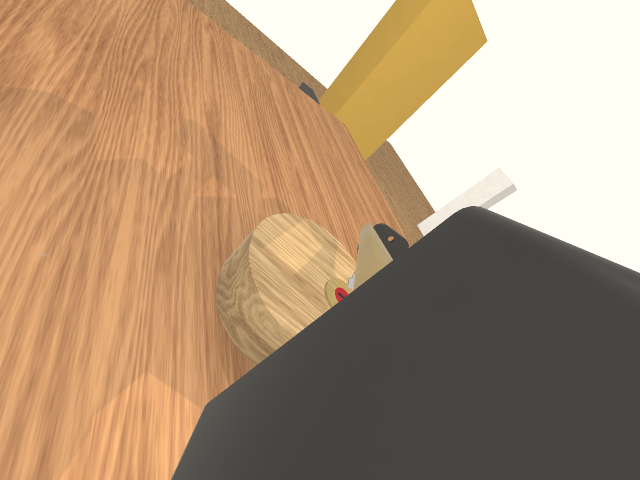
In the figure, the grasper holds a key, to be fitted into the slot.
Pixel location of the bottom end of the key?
[348, 286]
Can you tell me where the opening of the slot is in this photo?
[342, 297]
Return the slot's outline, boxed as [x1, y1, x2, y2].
[337, 291, 347, 302]
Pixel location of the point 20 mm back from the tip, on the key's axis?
[368, 263]
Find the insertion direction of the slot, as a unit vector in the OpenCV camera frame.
[-0.66, 0.55, 0.51]
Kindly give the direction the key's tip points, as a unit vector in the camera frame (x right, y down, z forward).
[-0.58, 0.75, 0.31]
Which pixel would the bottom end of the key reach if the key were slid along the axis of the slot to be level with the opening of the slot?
[338, 293]
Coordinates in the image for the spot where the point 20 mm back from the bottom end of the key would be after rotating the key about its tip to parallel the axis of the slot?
[372, 271]
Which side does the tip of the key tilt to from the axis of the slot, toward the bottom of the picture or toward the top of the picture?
down
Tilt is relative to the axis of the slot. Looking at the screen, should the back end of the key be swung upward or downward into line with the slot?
downward
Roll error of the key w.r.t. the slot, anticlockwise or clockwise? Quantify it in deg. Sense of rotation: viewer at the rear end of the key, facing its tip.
Hard to tell from this view: probably between 21° clockwise and 12° anticlockwise. A closer look or another angle would help.
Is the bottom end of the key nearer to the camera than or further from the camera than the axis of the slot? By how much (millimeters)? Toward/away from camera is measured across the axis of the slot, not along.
1.4 mm nearer
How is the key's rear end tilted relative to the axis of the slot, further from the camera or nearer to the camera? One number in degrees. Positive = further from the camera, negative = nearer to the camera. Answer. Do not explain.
9
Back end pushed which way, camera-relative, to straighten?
Toward the camera.
